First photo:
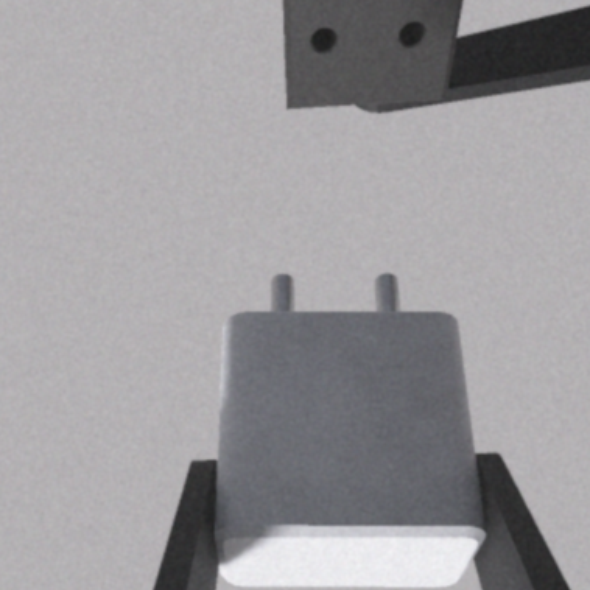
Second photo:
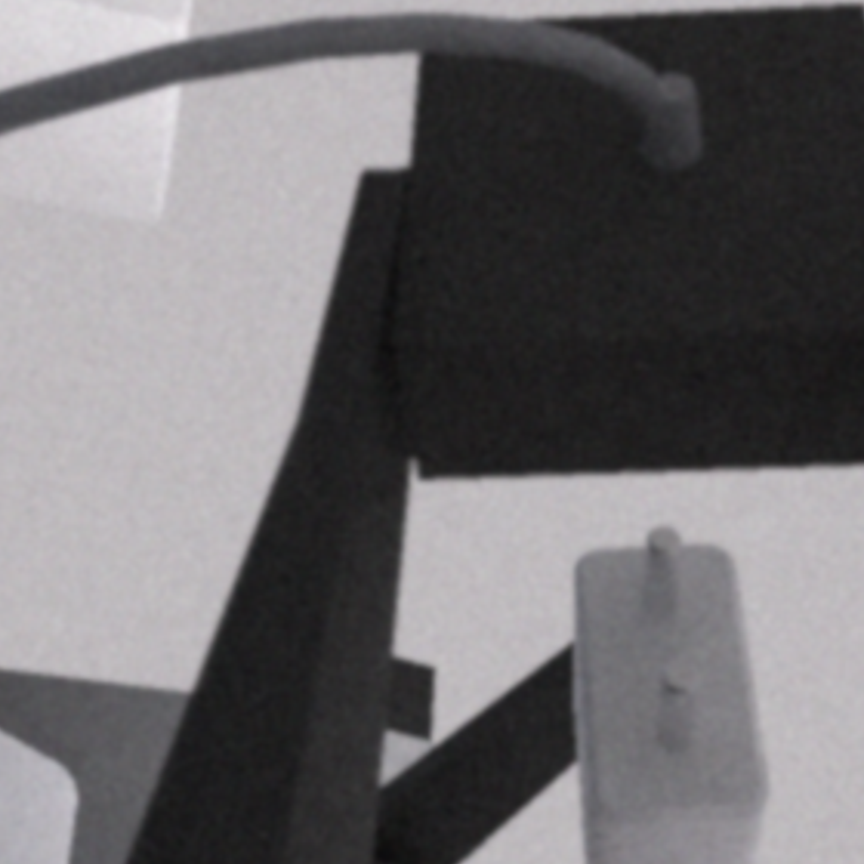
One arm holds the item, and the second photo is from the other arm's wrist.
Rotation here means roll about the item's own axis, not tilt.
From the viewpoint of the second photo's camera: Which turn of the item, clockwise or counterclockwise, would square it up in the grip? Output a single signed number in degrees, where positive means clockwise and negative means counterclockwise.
3

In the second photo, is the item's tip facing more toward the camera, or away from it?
toward

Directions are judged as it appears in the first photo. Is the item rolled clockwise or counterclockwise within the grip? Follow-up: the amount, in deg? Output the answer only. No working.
clockwise, 3°
